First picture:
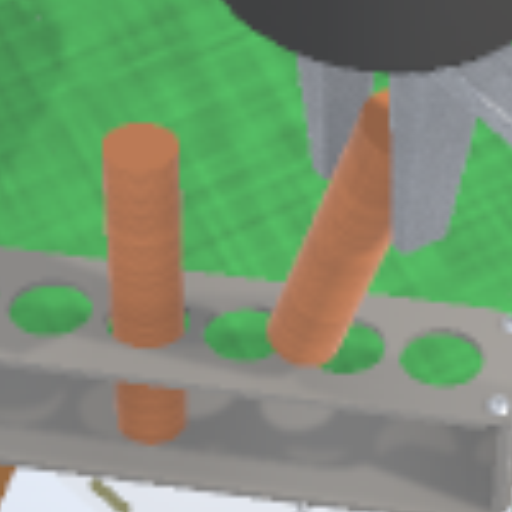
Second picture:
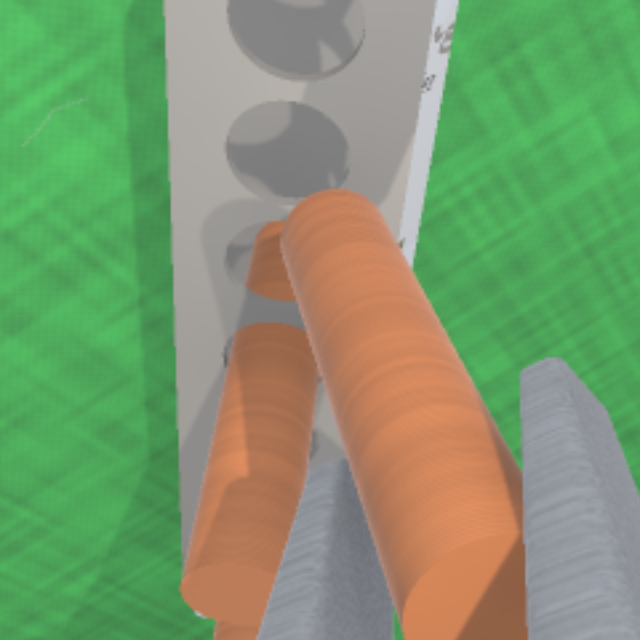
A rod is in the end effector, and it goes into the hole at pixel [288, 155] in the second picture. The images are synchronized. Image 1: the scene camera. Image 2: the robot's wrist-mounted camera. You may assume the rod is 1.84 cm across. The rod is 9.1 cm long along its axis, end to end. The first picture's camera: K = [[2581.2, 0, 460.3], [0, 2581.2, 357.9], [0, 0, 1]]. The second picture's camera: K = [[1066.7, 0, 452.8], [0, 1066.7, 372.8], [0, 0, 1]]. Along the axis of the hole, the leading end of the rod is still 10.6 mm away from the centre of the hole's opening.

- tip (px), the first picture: (303, 334)
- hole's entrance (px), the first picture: (343, 344)
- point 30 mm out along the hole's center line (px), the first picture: (345, 254)
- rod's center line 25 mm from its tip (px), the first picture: (328, 282)
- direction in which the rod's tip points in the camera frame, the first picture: [-0.28, 0.49, 0.82]
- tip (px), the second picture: (334, 240)
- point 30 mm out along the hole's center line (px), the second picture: (266, 267)
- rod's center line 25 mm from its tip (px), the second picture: (362, 306)
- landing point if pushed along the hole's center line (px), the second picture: (339, 202)
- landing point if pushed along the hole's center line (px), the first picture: (303, 365)
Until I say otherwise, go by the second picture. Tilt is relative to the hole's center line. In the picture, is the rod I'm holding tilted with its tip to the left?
Yes
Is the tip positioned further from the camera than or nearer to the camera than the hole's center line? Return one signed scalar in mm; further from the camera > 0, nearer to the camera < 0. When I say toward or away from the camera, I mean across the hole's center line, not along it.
8.0
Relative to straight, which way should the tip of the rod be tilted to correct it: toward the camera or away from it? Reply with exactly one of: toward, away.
toward
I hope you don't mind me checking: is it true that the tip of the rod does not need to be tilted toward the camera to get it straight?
No
